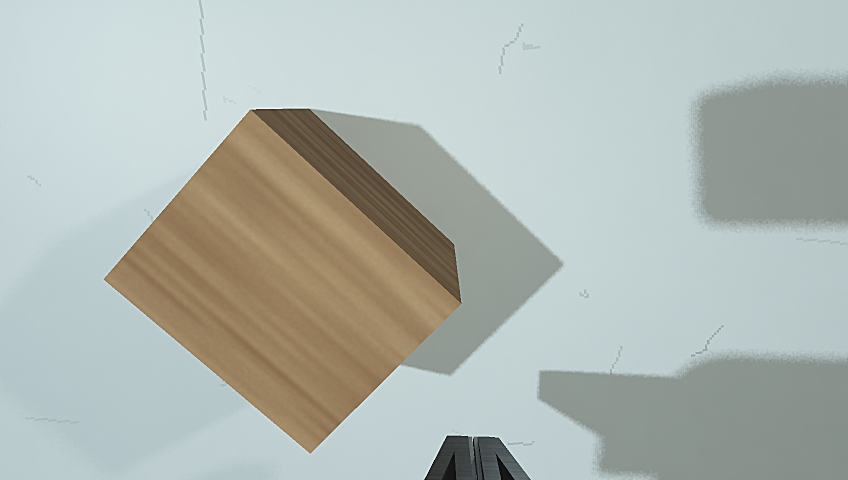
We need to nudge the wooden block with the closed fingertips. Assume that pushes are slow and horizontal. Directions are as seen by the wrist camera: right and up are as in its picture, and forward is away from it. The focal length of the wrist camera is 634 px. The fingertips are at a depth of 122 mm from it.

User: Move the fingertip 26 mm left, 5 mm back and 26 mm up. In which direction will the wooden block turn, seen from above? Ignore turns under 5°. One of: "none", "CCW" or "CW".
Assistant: none

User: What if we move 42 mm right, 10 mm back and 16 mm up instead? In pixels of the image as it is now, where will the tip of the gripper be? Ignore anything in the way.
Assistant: (712, 380)

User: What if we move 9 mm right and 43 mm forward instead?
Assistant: (492, 398)

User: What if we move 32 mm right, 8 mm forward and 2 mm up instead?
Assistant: (626, 429)

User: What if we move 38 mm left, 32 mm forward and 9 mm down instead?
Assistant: (305, 449)
